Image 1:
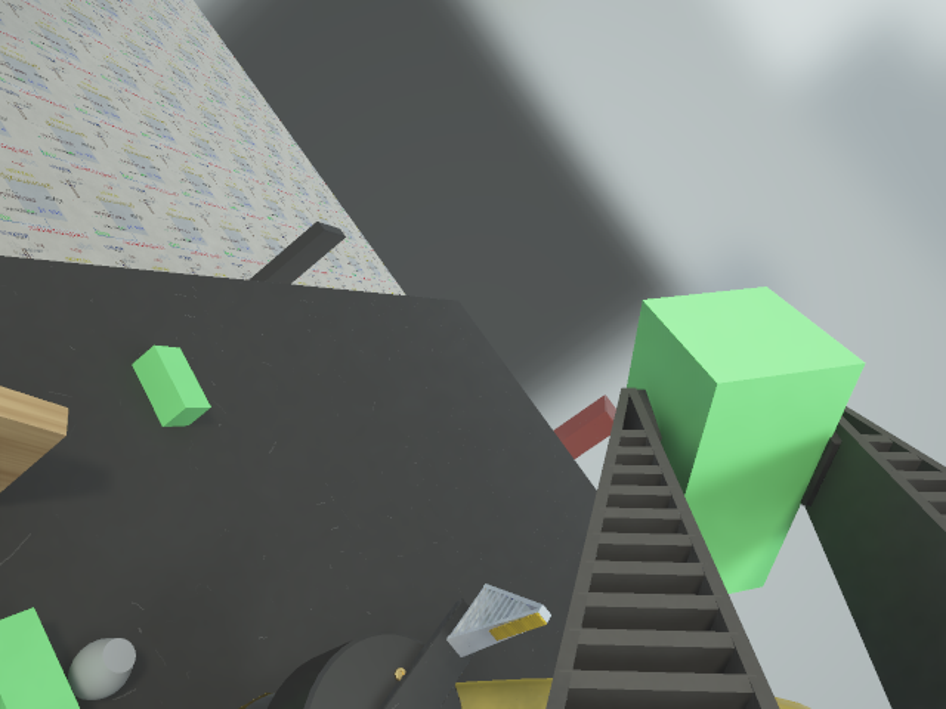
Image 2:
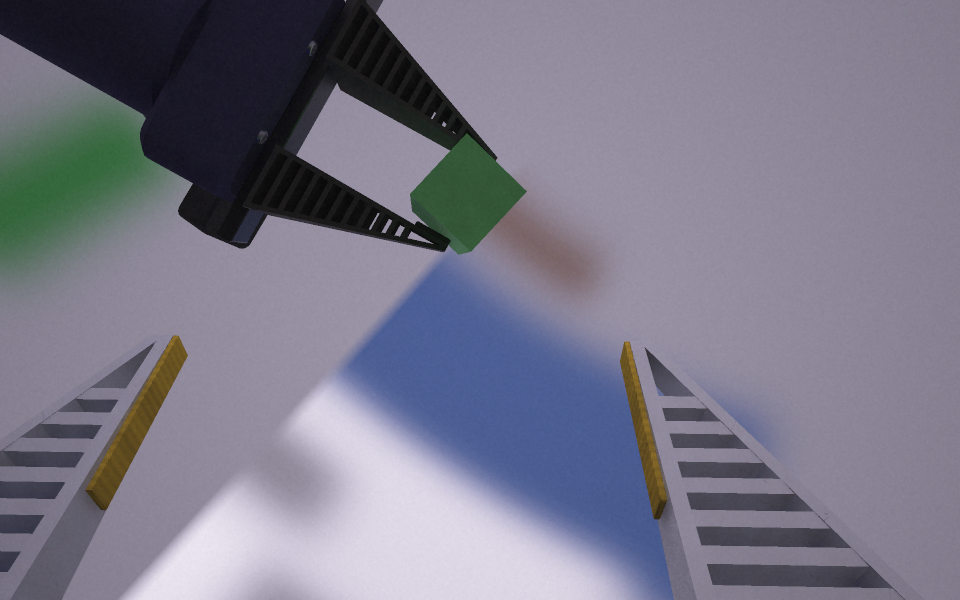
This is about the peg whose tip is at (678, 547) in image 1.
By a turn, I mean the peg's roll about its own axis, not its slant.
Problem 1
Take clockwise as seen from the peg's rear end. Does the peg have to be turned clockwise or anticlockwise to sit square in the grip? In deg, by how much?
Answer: 14° clockwise
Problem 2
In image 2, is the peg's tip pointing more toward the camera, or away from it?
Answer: toward
